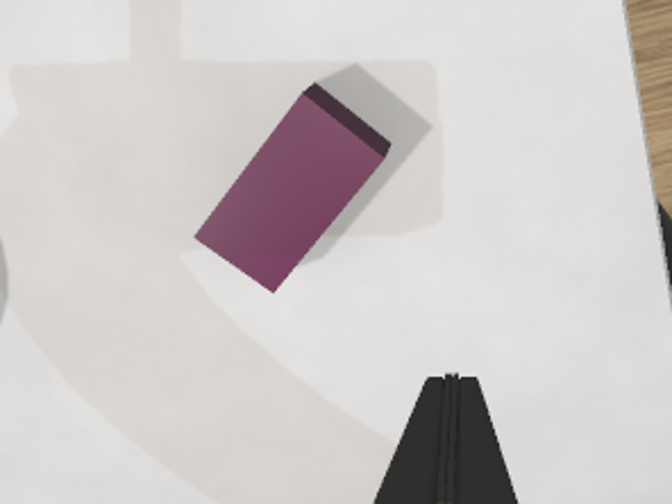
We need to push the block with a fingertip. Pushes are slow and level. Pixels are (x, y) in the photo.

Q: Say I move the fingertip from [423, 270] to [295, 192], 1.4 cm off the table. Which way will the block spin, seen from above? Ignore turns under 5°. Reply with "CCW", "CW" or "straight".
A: straight
